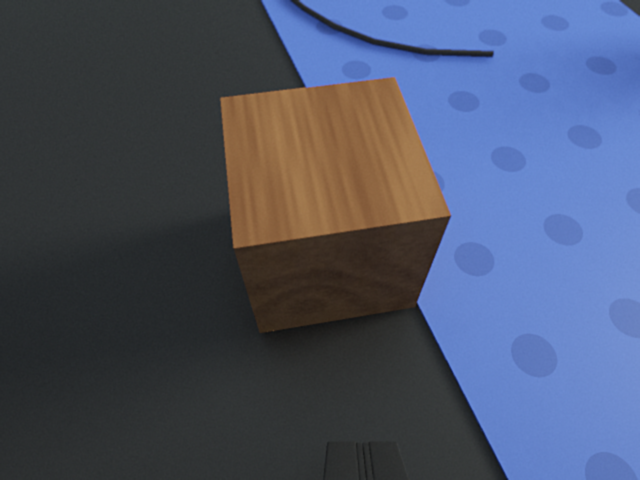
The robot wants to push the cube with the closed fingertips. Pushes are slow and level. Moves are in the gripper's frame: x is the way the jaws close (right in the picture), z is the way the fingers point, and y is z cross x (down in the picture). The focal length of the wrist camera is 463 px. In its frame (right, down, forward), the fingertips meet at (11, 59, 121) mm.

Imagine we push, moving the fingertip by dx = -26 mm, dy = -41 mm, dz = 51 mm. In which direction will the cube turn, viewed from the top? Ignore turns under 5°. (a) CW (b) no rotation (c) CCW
a

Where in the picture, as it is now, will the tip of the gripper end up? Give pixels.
(275, 250)

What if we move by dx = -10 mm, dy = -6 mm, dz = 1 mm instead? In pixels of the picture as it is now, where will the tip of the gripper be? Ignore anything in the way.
(321, 442)

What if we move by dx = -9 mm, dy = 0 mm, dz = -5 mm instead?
(326, 479)

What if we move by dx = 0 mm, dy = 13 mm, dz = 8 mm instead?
(358, 479)
